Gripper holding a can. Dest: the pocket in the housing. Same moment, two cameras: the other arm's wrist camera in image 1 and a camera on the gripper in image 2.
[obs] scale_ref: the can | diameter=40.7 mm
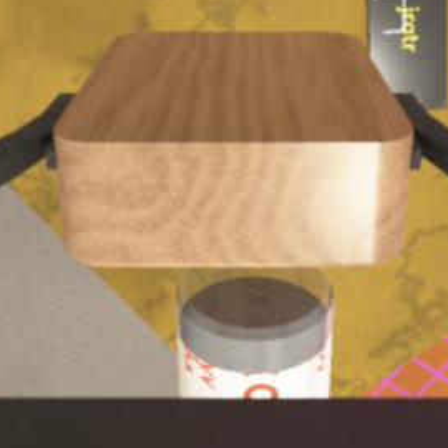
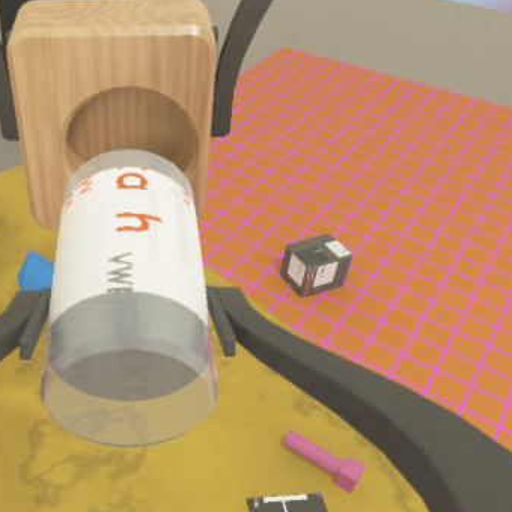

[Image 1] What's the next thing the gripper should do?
It's lined up and straight, so guide it straight in.
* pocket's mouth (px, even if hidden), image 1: [255, 173]
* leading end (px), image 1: [254, 283]
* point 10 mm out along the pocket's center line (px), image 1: [255, 209]
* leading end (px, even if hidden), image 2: [128, 202]
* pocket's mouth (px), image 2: [128, 152]
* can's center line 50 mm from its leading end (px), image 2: [128, 316]
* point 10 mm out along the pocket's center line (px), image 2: [128, 167]
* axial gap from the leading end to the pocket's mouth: 0.0311 m
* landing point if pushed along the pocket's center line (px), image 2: [128, 149]
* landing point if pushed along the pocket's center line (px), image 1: [255, 174]
